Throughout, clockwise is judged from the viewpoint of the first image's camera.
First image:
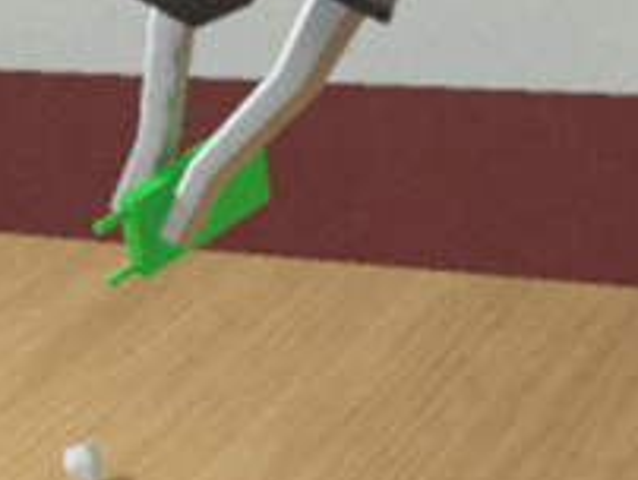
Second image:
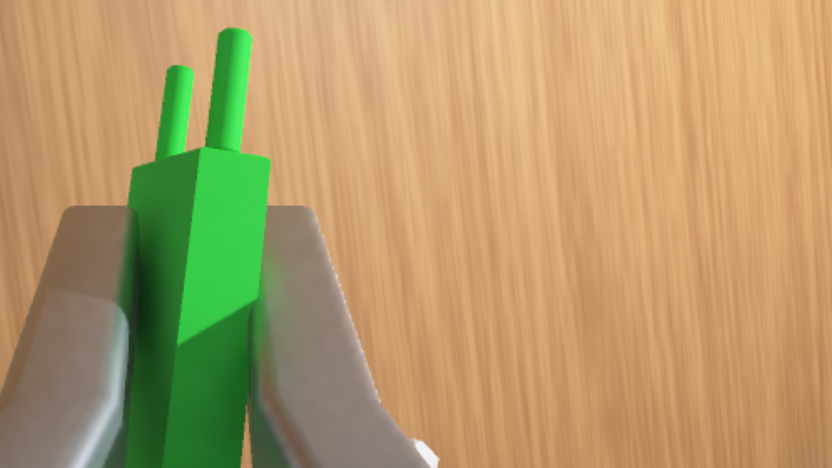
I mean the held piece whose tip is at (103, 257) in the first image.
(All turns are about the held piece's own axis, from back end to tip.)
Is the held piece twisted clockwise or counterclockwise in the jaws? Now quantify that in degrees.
16.2 degrees counterclockwise
